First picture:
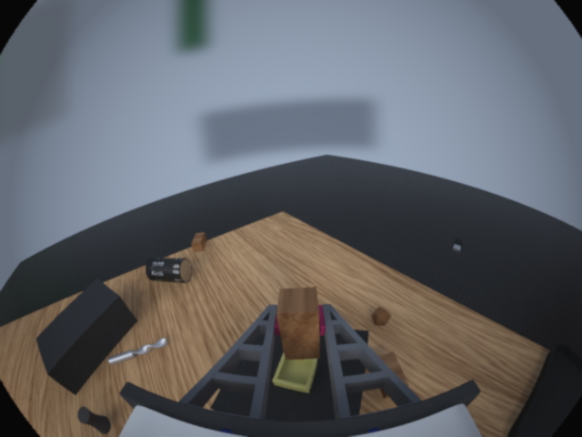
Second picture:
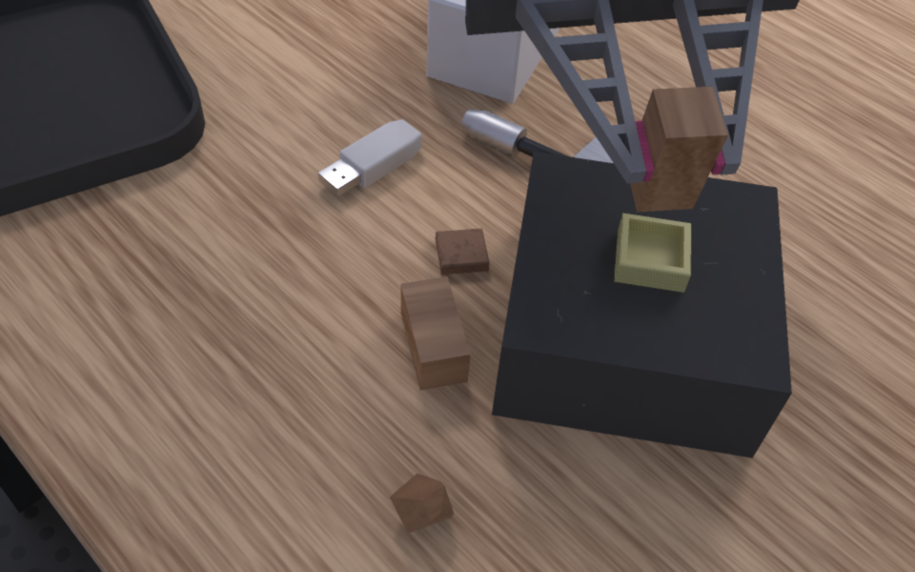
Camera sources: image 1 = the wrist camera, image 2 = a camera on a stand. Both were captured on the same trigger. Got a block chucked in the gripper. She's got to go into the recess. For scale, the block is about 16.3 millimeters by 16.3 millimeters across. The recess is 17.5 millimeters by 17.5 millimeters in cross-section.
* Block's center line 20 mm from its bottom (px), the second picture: x=676, y=143
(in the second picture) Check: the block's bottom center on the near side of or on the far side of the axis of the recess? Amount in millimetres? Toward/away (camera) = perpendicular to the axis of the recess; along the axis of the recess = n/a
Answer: Near side, 4 mm
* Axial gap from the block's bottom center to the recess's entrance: 27 mm
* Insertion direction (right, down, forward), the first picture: [0.08, 0.89, 0.44]
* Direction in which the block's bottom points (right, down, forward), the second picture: [-0.06, 0.50, 0.87]
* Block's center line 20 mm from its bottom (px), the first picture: x=299, y=320
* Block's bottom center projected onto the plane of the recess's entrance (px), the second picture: x=640, y=248
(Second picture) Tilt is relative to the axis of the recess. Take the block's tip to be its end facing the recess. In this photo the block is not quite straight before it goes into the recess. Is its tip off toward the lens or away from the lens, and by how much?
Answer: Away from the lens, 8°
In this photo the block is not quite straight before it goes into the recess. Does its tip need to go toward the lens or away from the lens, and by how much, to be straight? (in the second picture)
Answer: Toward the lens, 8°
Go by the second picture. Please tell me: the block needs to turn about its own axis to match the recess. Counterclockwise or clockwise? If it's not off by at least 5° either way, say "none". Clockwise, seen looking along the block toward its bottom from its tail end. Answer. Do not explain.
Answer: Clockwise
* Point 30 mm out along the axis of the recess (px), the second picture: x=678, y=174
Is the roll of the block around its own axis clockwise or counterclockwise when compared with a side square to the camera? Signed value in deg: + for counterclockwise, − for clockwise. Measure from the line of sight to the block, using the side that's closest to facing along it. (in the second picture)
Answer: 30
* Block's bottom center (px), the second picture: x=658, y=187
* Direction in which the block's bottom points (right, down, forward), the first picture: [0.07, 0.95, 0.30]
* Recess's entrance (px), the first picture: x=295, y=369
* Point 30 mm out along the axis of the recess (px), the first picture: x=290, y=348
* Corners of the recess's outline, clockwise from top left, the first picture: x=285, y=355, x=313, y=360, x=305, y=385, x=277, y=378
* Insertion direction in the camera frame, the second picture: [-0.05, 0.62, 0.78]
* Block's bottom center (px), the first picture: x=302, y=346
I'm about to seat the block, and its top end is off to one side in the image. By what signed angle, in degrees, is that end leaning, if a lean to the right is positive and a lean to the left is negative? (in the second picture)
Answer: 4°
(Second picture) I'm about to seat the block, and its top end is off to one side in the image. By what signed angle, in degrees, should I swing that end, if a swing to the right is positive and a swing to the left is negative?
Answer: -4°
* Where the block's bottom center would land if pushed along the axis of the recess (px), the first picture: x=304, y=366
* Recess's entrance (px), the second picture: x=656, y=242
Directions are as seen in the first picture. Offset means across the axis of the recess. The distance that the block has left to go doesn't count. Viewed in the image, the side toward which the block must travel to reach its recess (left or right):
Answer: Left
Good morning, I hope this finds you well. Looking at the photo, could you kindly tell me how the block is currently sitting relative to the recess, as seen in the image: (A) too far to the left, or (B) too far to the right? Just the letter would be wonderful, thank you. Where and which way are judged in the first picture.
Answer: B
